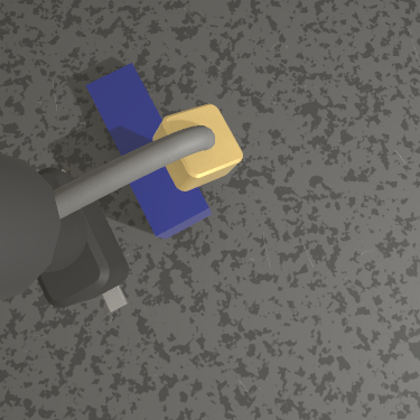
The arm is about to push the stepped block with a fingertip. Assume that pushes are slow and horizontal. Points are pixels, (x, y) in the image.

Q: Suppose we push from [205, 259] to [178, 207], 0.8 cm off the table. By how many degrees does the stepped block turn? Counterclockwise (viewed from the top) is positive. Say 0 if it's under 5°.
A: 0
